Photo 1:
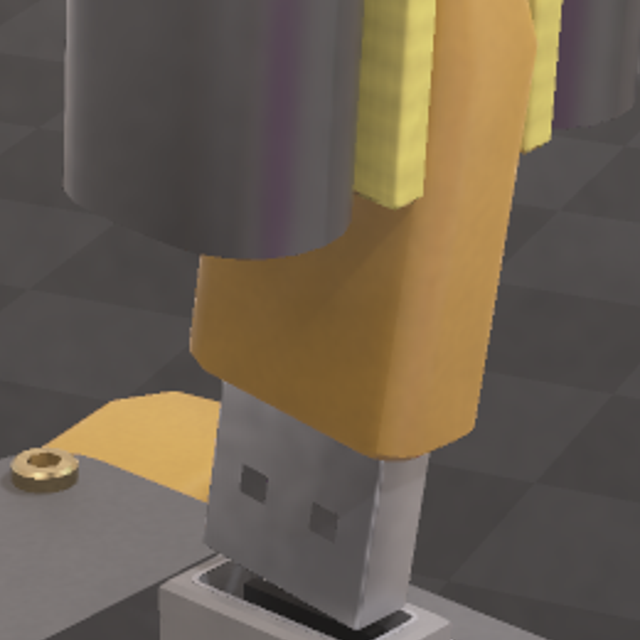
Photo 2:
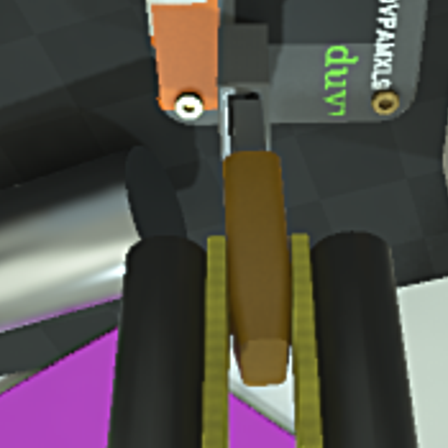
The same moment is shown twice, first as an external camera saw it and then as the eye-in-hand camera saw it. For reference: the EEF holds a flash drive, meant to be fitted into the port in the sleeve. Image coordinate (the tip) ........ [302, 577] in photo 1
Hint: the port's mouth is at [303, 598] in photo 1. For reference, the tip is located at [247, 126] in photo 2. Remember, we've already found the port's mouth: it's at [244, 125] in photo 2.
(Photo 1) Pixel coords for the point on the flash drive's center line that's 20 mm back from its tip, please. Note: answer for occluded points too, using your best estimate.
[347, 265]
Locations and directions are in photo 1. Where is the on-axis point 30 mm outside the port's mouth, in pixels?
[303, 106]
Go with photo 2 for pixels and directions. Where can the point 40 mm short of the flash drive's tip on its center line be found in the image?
[263, 354]
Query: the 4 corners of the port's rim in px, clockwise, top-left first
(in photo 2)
[226, 93], [260, 92], [261, 155], [229, 156]
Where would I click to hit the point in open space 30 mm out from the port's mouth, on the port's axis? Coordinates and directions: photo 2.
[245, 269]
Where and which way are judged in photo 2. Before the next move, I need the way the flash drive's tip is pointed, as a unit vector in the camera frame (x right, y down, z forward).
[-0.07, -0.79, 0.61]
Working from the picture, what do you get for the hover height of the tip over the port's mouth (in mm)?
1.0 mm
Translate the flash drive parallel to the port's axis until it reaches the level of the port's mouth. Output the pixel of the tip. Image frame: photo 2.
[247, 122]
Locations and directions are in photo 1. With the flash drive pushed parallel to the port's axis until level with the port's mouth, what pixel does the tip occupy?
[302, 591]
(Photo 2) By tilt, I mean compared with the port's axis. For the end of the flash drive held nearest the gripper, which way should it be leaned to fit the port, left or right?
left
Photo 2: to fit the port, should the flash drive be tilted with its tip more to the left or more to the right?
right
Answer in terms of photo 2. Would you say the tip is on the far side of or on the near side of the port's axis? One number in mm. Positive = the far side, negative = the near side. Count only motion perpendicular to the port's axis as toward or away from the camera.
-0.6
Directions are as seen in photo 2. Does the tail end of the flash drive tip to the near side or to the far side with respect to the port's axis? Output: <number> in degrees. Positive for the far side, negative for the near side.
7
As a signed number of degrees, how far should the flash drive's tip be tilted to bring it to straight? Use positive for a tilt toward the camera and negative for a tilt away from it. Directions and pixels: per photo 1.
+3°
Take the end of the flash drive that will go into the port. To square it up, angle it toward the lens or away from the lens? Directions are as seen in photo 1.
Toward the lens
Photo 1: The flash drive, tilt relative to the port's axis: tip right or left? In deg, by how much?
left, 7 degrees
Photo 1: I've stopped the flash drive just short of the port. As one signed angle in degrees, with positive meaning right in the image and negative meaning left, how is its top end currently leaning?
7°
